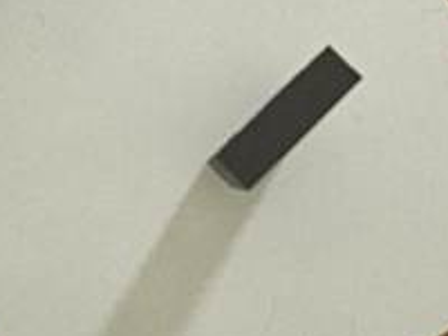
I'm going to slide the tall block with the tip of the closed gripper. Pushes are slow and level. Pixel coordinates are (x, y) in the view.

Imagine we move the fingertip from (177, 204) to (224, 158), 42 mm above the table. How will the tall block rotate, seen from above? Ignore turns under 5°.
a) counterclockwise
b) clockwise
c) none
c
